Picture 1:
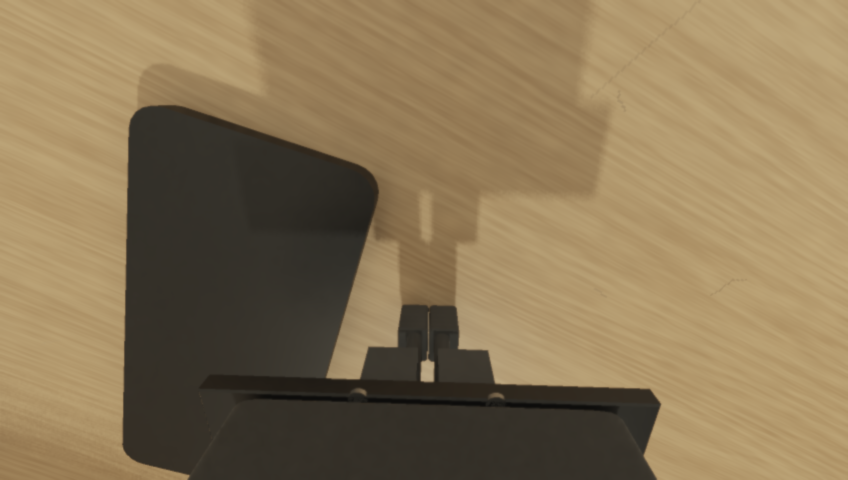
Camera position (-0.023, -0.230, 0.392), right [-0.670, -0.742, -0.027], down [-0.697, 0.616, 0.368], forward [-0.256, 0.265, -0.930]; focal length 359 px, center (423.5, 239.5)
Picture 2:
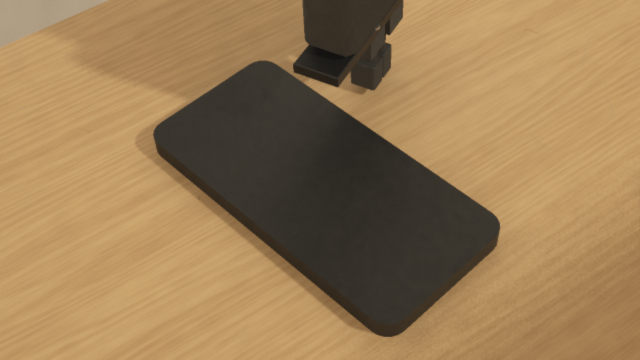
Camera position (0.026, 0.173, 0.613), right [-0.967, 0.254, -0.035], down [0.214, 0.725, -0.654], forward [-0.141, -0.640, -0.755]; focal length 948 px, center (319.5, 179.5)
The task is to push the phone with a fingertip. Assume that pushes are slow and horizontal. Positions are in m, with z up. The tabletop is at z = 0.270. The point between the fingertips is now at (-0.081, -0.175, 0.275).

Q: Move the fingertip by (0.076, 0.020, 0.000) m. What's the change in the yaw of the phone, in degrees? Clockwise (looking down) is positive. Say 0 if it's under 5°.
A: -31

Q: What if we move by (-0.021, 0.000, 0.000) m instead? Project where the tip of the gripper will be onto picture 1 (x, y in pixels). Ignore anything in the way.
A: (463, 354)
